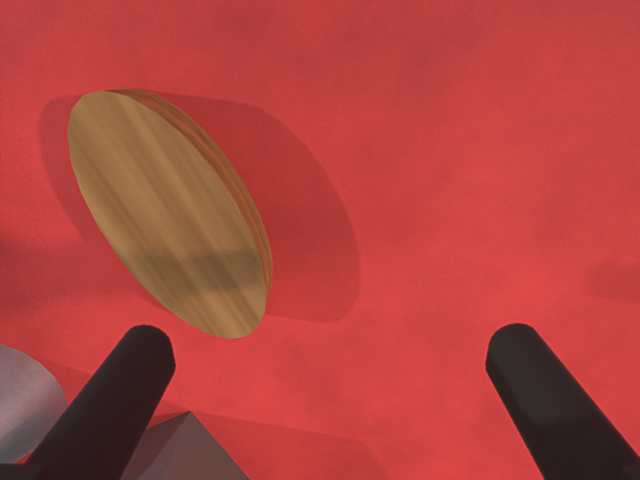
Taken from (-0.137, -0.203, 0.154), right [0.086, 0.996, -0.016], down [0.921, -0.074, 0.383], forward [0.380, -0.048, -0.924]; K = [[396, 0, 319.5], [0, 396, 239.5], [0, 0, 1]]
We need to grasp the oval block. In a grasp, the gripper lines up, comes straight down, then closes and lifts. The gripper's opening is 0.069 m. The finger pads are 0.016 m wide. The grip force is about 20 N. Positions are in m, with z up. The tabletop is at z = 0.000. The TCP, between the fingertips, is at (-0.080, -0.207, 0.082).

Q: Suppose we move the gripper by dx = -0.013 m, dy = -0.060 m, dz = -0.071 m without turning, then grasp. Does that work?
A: Yes.
